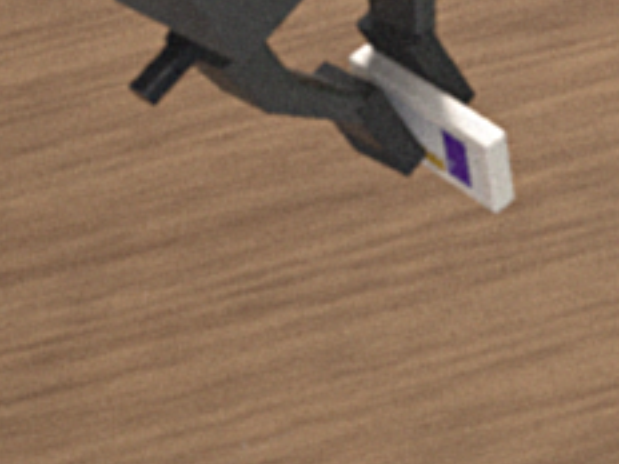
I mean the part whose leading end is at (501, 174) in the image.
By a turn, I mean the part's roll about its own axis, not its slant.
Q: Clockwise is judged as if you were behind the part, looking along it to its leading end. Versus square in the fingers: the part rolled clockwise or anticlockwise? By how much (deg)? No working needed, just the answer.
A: 15° anticlockwise

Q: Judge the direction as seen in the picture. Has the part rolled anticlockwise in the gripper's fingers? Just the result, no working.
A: No
